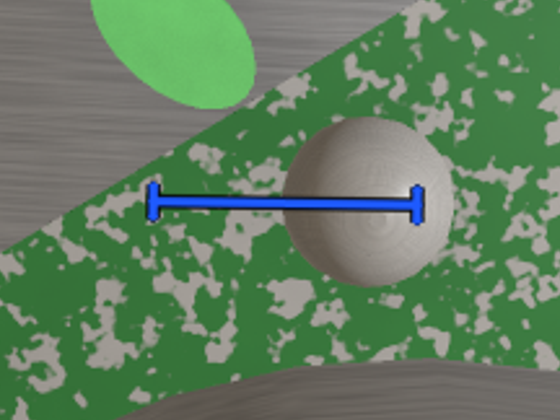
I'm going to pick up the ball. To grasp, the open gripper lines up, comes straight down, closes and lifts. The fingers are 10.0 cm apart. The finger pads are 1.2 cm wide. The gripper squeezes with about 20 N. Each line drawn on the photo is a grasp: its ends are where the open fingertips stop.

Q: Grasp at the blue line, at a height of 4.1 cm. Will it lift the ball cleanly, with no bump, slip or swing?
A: No
